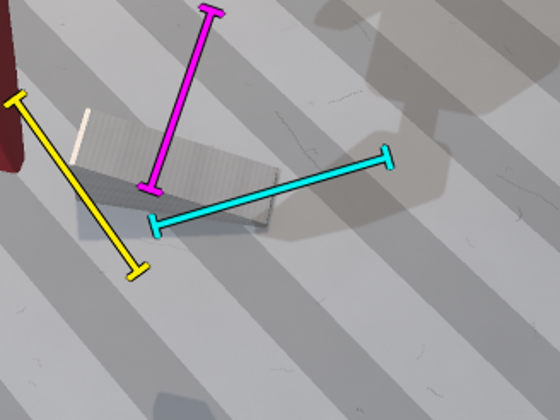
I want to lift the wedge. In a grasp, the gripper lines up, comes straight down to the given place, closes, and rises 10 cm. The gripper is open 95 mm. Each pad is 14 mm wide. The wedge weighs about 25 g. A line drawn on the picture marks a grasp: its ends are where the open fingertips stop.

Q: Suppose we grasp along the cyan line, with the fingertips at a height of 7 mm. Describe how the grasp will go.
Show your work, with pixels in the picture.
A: Open fingertips: (154, 226) and (387, 157)
Way in: clear.
The fingers overlap it by 7 mm from their tips.
They only catch its edge, so the first finger pushes it aside.
Answer: A finger catches its edge, and pushes it aside.
